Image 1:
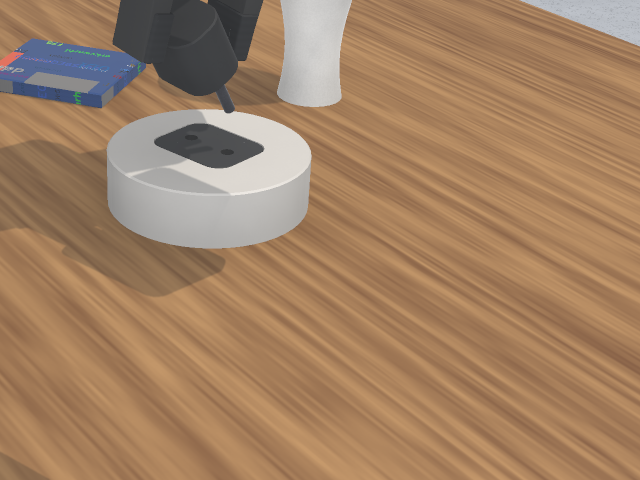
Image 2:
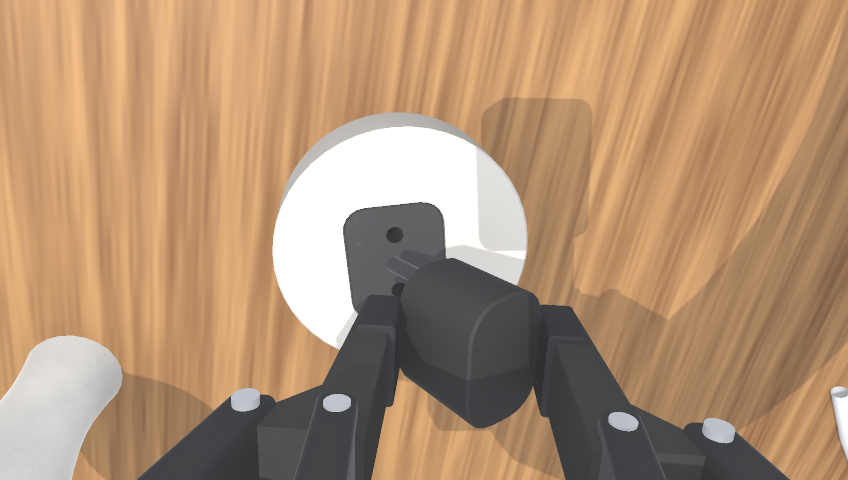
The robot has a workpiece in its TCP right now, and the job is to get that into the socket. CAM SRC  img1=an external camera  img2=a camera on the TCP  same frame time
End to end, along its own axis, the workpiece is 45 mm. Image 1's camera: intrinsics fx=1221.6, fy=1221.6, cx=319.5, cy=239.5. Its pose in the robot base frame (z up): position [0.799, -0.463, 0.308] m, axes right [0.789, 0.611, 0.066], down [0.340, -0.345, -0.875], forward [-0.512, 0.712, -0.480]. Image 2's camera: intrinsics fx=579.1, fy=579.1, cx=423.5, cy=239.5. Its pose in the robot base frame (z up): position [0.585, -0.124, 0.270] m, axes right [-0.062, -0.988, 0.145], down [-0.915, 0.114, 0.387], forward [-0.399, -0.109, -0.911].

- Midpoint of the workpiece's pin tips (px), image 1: (213, 101)
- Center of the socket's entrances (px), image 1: (209, 144)
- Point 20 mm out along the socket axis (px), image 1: (210, 97)
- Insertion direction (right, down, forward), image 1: [-0.07, 0.87, 0.48]
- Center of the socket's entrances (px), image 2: (397, 263)
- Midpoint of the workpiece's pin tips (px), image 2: (391, 294)
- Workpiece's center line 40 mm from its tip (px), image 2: (491, 352)
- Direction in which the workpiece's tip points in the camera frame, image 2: [-0.62, -0.27, 0.73]
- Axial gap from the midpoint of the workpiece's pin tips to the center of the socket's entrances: 17.0 mm
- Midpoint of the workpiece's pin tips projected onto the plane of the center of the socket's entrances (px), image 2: (386, 268)
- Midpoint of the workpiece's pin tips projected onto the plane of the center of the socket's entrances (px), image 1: (212, 141)
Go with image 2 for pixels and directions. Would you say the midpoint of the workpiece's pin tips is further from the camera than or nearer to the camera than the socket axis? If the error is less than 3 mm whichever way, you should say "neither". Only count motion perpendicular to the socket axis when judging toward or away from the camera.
neither
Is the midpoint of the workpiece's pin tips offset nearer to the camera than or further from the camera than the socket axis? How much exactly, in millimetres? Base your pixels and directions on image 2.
Further, 1.0 mm
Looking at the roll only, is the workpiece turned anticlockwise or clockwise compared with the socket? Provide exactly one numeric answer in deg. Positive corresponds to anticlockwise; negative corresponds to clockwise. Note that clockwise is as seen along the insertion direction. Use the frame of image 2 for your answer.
-6.3
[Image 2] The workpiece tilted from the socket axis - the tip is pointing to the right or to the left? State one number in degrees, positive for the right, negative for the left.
-30.0
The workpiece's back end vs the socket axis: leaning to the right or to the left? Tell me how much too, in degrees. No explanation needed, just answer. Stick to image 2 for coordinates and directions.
Right, 30.0 degrees
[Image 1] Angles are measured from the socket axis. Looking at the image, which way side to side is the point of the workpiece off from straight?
Right
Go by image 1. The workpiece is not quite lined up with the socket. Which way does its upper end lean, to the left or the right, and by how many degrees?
To the left, 19.3°
